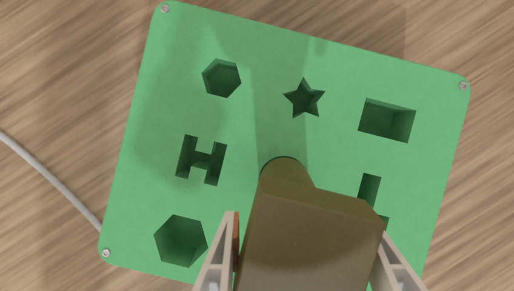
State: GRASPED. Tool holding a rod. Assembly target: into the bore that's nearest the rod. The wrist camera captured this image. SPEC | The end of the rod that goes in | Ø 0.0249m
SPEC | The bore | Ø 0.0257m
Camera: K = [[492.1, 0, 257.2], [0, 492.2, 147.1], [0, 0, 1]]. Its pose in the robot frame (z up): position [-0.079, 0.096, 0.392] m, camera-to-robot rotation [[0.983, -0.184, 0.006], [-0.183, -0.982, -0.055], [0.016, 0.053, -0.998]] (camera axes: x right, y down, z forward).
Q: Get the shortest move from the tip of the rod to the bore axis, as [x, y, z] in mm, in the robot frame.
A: [0.0, -0.1, 0.0]
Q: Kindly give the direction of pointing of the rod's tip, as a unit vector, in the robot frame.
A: [0.03, 0.08, -1.00]
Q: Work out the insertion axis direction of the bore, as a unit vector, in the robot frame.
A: [0.00, 0.00, -1.00]
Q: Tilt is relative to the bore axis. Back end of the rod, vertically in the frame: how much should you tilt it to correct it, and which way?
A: 5°, up
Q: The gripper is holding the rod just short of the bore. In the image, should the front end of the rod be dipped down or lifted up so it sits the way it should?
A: down
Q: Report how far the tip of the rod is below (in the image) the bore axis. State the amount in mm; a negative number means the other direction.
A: -0.1
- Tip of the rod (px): (284, 182)
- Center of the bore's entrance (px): (283, 181)
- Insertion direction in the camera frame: [-0.02, -0.05, 1.00]
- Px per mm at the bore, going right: 2.0
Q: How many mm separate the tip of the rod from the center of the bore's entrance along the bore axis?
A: Hard to tell from nearly end-on: roughly 0 to 16 mm. A side view would help.
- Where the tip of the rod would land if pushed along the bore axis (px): (283, 180)
